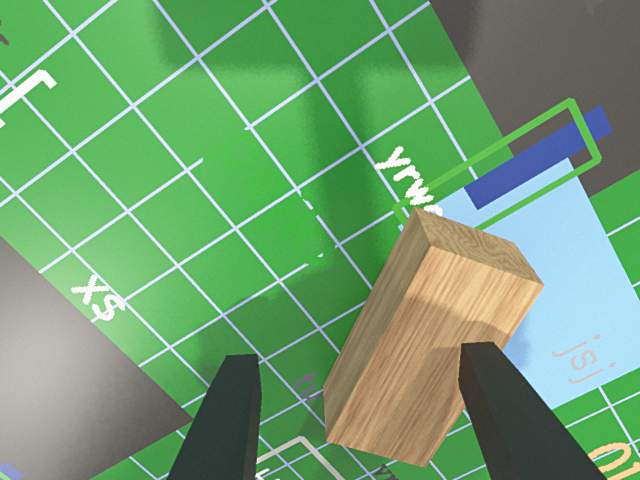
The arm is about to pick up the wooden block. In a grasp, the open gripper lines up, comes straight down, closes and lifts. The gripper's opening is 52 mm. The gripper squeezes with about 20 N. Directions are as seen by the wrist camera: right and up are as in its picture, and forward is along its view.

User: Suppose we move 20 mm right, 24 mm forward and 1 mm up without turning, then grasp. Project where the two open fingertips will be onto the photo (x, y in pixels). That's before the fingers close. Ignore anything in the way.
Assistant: (333, 350) and (506, 341)

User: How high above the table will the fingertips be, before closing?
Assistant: 14 mm

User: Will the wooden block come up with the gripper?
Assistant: Yes.
